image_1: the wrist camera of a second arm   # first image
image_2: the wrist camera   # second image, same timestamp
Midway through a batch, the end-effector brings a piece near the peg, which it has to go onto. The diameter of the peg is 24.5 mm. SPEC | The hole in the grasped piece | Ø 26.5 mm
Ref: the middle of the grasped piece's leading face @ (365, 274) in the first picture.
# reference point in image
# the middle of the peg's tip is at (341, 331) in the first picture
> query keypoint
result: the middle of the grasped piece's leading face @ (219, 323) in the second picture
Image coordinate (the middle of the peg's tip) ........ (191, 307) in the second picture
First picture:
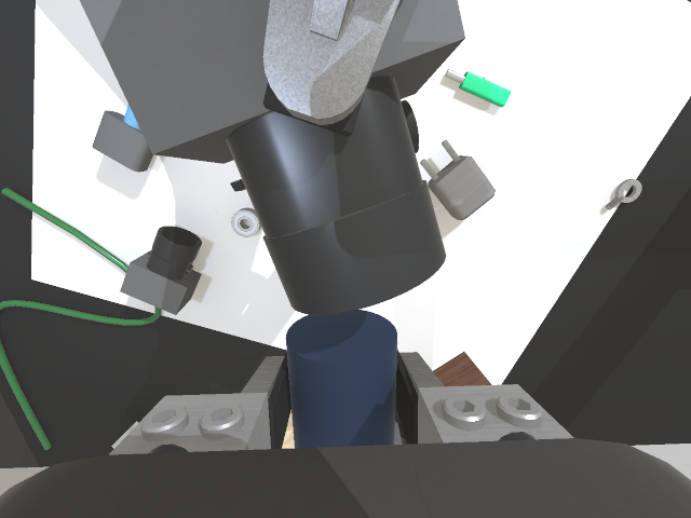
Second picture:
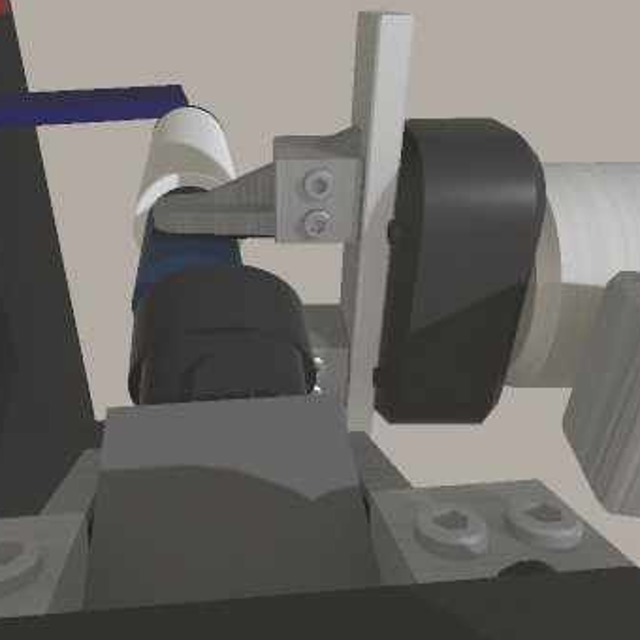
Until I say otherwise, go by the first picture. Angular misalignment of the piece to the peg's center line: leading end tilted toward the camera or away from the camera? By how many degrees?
Toward, 1 deg
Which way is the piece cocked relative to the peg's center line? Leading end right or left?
Right
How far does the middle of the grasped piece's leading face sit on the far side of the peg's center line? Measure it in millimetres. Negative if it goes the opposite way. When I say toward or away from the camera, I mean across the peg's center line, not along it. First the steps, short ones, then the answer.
The first picture: leading end at (365, 274), peg at (341, 331)
The second picture: leading end at (219, 323), peg at (191, 307)
Let g be the gap along the axis, d the offset away from the first picture's camera, and s the offset to the right in the first picture
s ≈ 5.1 mm
In the first picture it looks 10.6 mm out along the axis: 0.88 g + 0.48 d - 0.02 s = 10.6
In the second picture it looks 5.0 mm across the axis (right is positive): -1.0 d - 0.02 s = 5.0
Solving: g = 14.9 mm, d = -5.1 mm
Final answer: -5.1
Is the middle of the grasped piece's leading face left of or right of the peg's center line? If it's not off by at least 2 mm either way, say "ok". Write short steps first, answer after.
Leading end at (365, 274), peg at (341, 331)
Gap along the axis ≈ 15.0 mm
Pushed straight on, it lands at (365, 343)
Its miss has a component of 24.0 px right
Scale that way ≈ 4.67 px/mm
Offset = 24.0 / 4.67 = 5.1 mm
Final answer: Right
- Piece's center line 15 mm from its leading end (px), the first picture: (340, 200)
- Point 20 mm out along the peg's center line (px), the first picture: (339, 244)
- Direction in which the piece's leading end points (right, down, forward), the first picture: [0.32, 0.92, 0.24]
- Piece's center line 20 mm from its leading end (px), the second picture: (225, 422)
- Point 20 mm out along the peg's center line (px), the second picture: (192, 364)
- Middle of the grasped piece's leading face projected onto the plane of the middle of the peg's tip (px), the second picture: (215, 284)
